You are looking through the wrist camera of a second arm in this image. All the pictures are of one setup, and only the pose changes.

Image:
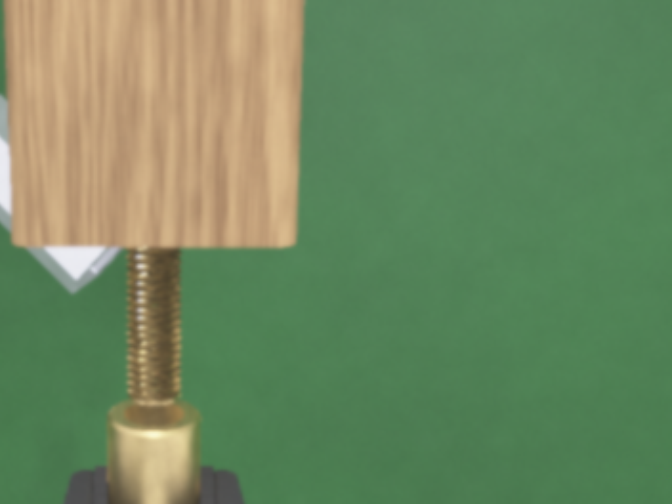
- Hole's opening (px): (154,413)
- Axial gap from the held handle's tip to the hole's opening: 2.1 mm

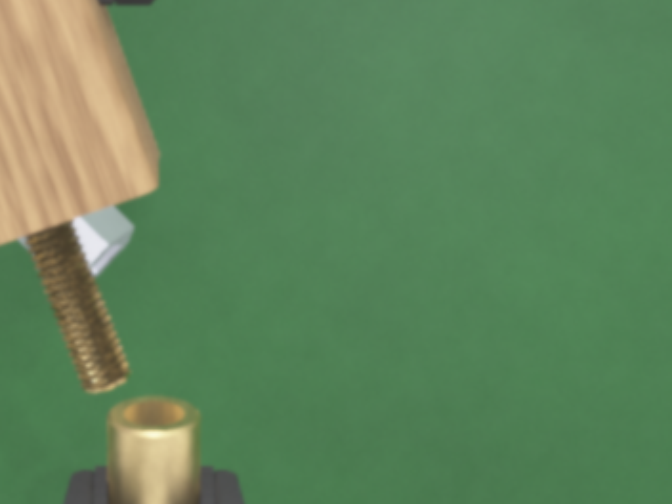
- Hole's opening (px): (154,413)
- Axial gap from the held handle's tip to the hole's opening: 2.8 mm

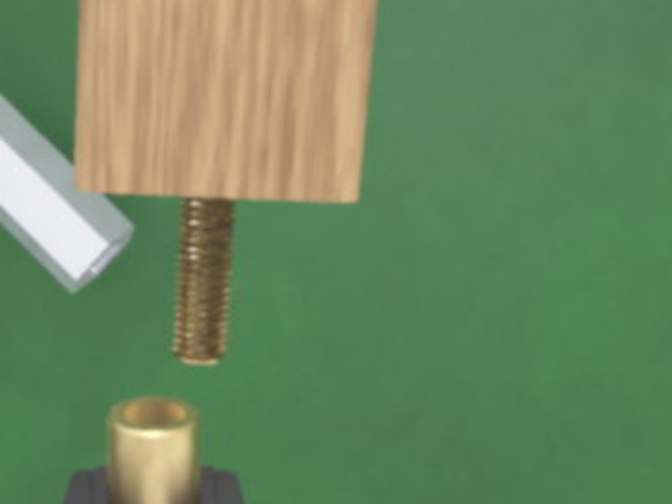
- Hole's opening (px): (154,413)
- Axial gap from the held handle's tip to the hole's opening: 6.4 mm

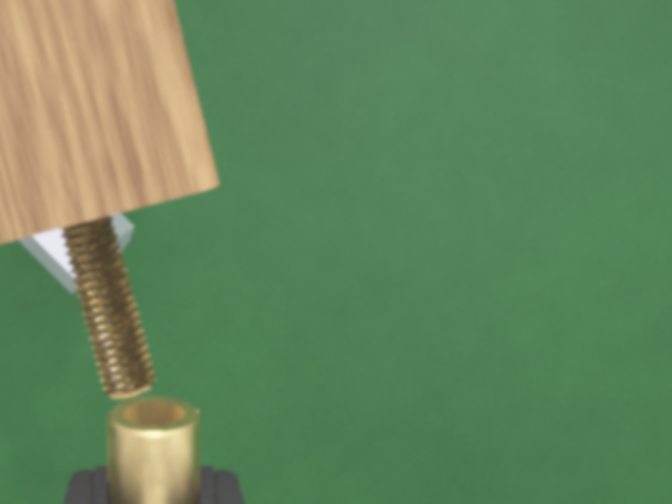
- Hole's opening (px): (154,413)
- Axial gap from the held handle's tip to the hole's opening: 4.1 mm

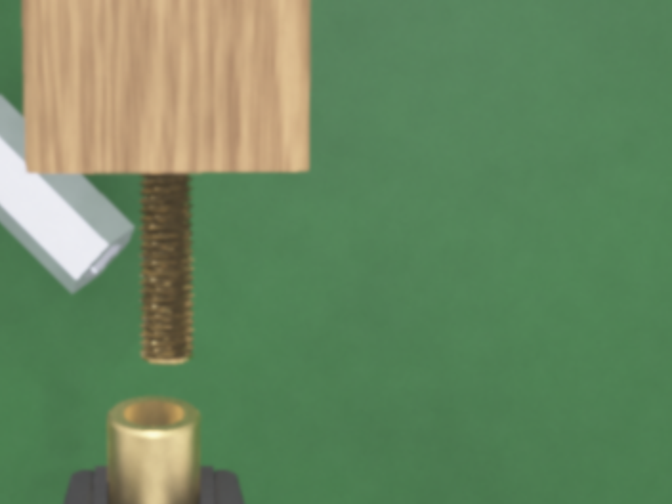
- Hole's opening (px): (154,413)
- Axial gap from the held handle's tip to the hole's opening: 6.8 mm

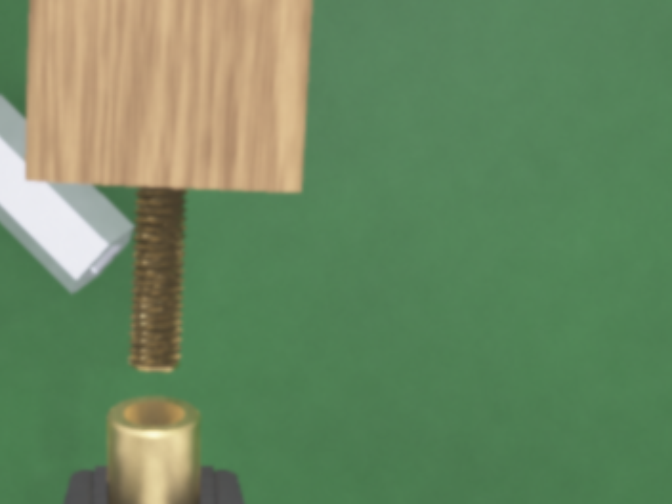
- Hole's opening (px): (154,413)
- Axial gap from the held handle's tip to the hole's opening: 5.1 mm

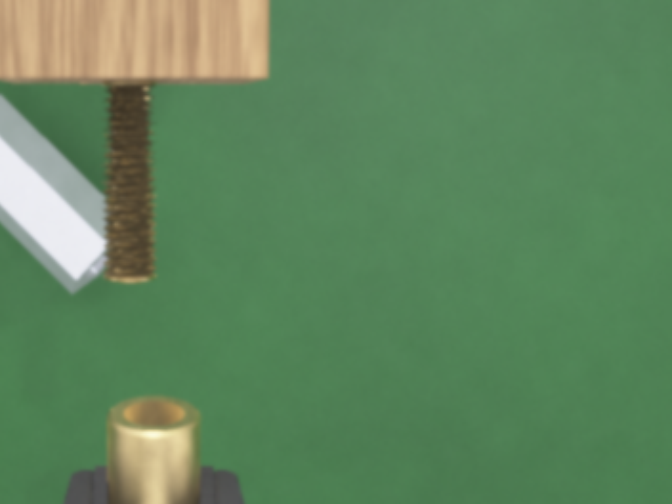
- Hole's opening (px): (154,413)
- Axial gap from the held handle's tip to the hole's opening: 15.0 mm

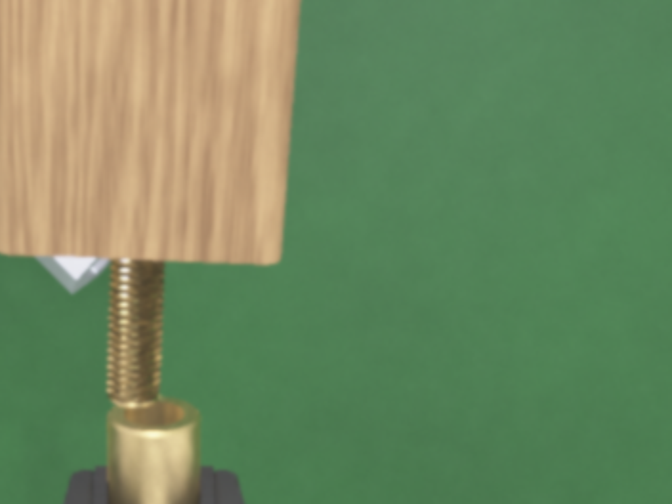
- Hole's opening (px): (154,413)
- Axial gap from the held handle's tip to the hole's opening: 2.0 mm
